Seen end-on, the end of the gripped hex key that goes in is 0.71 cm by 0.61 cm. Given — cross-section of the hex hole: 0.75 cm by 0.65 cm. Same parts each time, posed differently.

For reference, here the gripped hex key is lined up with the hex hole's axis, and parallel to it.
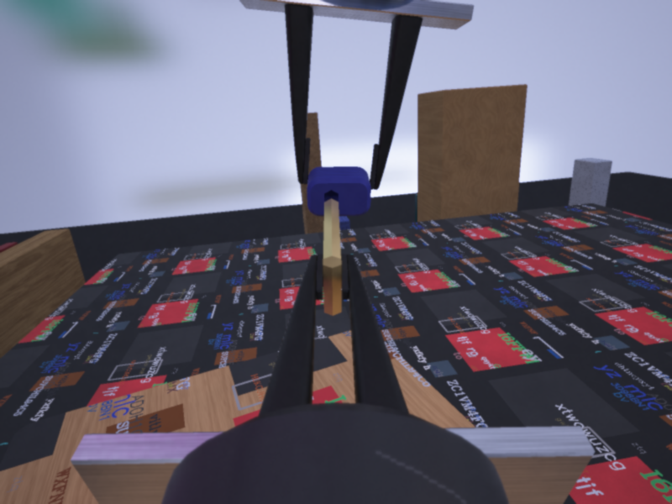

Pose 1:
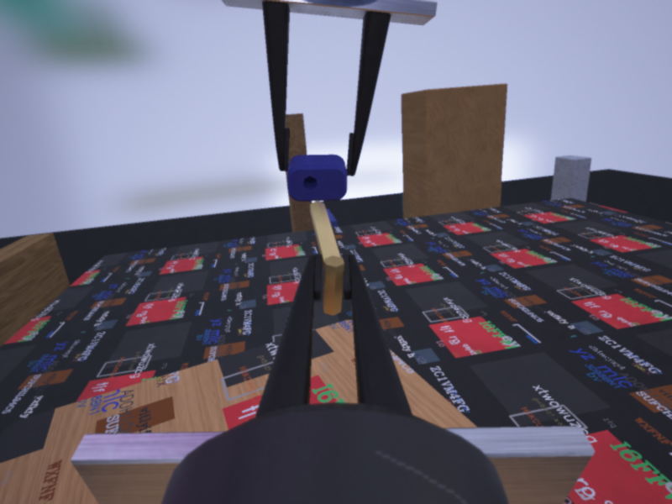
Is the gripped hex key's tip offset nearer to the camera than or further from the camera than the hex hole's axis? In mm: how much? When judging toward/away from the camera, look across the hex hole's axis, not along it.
Further, 1 mm
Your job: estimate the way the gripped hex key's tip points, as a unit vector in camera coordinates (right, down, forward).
[-0.16, -0.53, 0.84]
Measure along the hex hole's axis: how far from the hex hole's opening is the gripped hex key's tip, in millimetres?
24 mm

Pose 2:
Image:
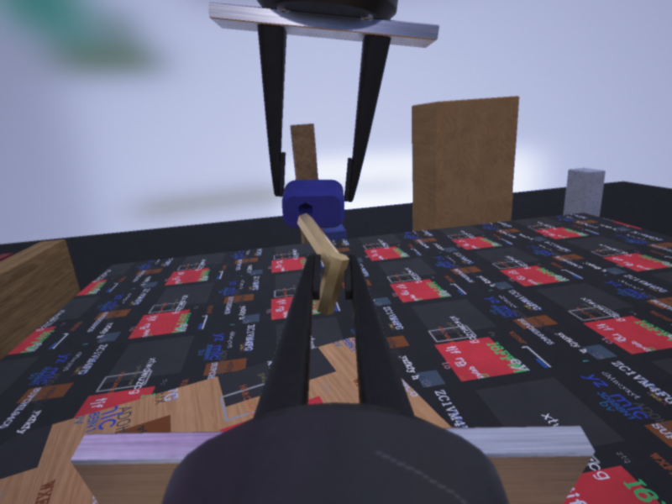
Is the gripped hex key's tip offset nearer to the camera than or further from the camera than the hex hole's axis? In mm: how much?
0 mm
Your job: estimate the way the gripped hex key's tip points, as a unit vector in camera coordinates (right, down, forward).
[-0.29, -0.38, 0.88]
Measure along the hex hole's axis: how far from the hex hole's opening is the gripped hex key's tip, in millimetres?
11 mm

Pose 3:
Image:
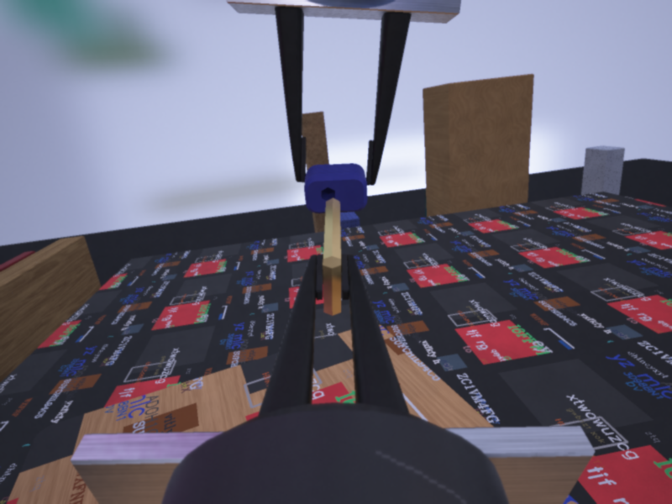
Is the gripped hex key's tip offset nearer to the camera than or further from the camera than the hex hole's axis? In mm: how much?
Nearer, 1 mm
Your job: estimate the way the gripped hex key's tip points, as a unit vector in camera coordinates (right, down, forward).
[0.00, -0.55, 0.83]
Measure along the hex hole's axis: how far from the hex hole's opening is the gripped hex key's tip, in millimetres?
12 mm

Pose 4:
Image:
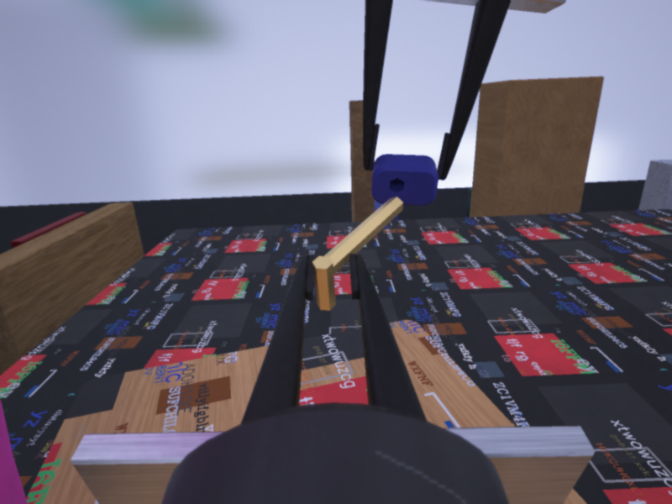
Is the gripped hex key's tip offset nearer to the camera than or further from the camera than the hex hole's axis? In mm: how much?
0 mm
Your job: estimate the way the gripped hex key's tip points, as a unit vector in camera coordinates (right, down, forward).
[0.61, -0.54, 0.59]
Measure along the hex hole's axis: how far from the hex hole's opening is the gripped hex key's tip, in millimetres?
18 mm

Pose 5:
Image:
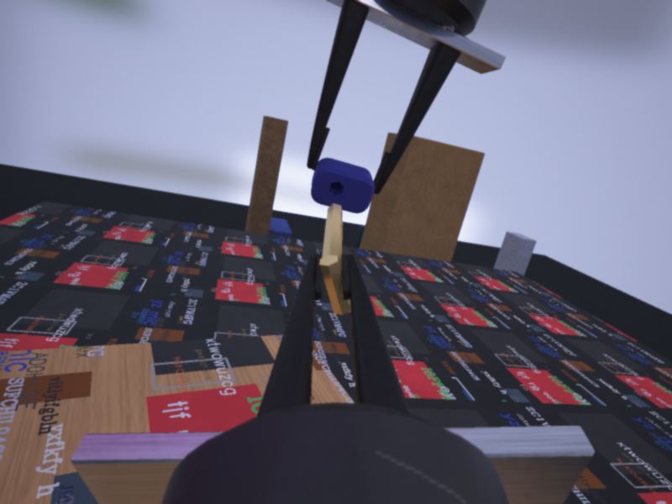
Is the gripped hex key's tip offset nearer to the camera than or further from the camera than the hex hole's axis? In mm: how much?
Further, 4 mm
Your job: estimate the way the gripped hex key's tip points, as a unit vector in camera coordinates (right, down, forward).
[0.03, -0.50, 0.87]
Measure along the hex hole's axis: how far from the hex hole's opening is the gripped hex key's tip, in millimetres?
16 mm

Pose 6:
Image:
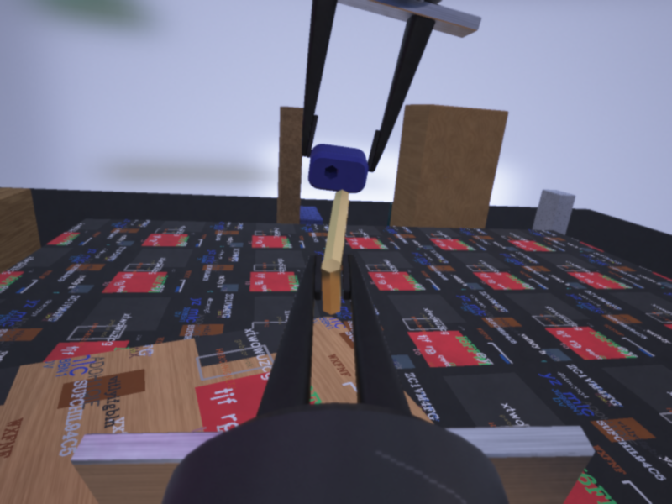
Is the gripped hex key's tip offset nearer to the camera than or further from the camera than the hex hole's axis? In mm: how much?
0 mm
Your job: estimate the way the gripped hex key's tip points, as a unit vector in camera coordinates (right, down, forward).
[0.09, -0.64, 0.76]
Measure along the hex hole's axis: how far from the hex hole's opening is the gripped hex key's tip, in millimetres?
29 mm

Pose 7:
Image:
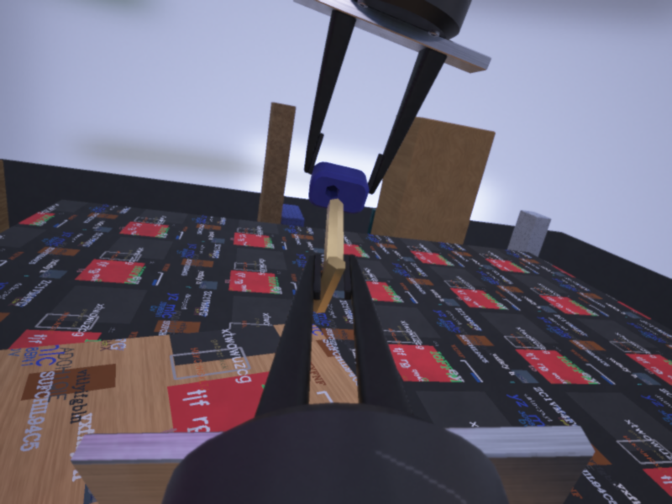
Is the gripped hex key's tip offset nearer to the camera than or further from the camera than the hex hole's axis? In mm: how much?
Nearer, 5 mm
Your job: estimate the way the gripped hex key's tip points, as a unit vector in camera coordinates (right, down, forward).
[0.01, -0.55, 0.84]
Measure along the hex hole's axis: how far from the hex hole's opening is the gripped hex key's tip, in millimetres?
25 mm
